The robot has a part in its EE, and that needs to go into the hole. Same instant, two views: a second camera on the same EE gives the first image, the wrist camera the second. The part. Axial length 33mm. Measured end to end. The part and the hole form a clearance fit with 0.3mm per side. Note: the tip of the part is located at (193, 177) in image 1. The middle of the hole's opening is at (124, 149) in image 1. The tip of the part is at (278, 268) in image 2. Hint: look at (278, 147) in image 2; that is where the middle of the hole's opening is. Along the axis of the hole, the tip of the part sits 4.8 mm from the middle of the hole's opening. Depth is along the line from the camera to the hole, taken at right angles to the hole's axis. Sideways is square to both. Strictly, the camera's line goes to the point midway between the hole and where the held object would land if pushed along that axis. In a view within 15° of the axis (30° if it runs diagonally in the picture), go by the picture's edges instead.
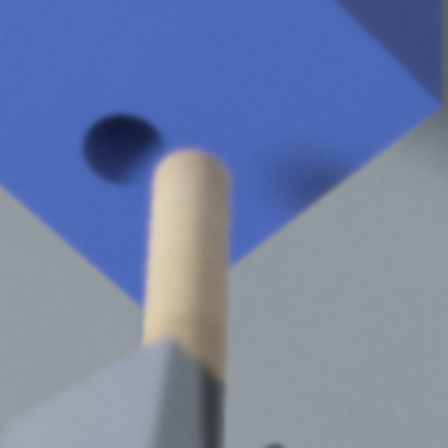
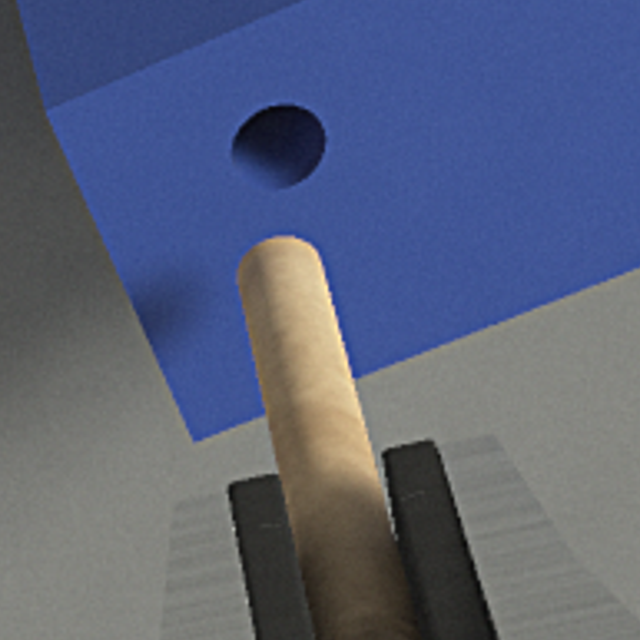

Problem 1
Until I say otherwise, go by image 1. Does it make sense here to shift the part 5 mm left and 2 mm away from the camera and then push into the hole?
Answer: Not yet. Tilt the part's tail end 3° left and 3° towards the camera, pivoting on its tip. Then make that move, and guide it straight in.

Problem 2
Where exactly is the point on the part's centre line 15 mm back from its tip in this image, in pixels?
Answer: (185, 331)

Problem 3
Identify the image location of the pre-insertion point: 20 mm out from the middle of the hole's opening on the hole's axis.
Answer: (91, 336)

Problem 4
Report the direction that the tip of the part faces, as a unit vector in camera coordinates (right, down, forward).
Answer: [0.01, -0.68, 0.73]

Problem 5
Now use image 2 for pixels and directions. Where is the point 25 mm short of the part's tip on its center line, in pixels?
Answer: (347, 553)

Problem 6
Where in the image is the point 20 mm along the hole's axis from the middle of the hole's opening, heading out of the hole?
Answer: (359, 342)

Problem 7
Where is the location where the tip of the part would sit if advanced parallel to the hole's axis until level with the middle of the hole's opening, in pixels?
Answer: (261, 224)

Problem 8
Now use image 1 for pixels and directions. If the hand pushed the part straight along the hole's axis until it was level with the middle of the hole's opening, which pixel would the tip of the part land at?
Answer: (198, 135)
